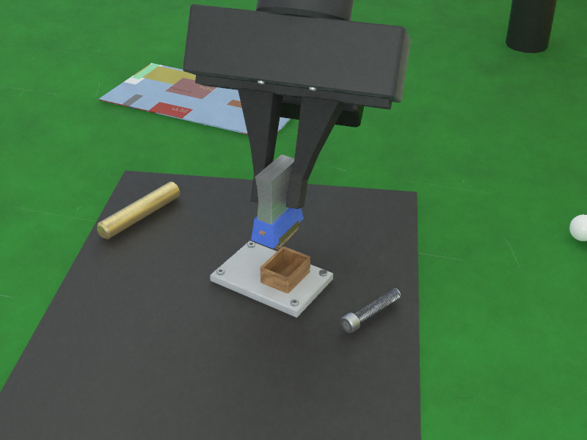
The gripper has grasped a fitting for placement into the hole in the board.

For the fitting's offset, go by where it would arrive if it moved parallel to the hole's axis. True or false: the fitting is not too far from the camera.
True
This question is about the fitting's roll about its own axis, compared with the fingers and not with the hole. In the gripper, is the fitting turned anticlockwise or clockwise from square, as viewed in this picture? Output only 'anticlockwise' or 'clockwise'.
clockwise
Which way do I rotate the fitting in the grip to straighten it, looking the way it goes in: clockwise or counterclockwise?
counterclockwise
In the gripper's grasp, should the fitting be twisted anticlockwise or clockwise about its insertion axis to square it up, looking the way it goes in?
Anticlockwise
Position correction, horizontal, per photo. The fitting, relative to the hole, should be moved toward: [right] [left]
Right
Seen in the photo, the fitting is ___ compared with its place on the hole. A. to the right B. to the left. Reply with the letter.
B
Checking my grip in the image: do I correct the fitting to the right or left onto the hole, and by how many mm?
Right, 5.3 mm
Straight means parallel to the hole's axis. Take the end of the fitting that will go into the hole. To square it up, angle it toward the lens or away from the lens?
Toward the lens
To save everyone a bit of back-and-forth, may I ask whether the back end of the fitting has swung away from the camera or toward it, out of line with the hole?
Toward
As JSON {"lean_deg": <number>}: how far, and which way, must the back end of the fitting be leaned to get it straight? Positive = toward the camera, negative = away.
{"lean_deg": -2}
